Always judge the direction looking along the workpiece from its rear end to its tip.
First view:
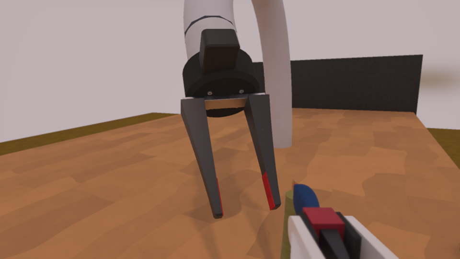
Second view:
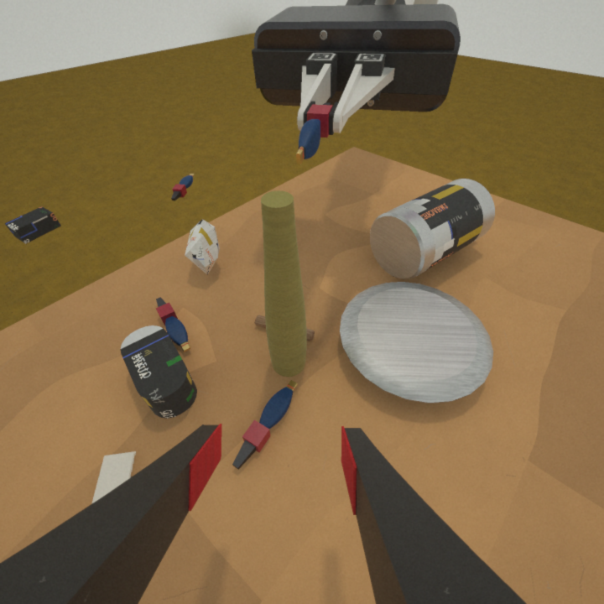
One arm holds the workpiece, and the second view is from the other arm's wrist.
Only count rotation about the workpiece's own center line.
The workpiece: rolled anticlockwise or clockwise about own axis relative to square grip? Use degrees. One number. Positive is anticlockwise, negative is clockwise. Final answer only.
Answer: 0.0
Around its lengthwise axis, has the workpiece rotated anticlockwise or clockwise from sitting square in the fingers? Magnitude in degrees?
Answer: 0.0 degrees
